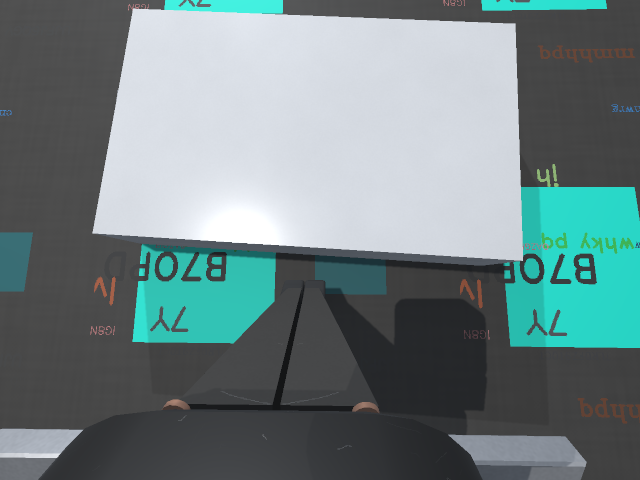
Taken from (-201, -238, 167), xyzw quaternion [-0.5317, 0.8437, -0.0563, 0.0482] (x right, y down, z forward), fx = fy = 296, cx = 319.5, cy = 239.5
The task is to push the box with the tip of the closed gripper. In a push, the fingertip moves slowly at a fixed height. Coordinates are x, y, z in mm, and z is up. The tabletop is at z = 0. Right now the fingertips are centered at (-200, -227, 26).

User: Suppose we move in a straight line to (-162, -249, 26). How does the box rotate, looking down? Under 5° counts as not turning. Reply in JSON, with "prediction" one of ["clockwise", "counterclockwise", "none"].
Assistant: {"prediction": "none"}
